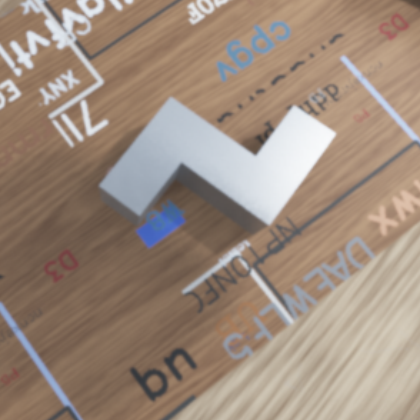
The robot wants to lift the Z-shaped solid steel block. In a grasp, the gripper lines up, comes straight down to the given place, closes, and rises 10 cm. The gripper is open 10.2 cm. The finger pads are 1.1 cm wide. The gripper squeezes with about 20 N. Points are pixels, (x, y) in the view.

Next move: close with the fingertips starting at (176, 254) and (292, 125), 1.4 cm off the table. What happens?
A finger hits the Z-shaped solid steel block on the way in.
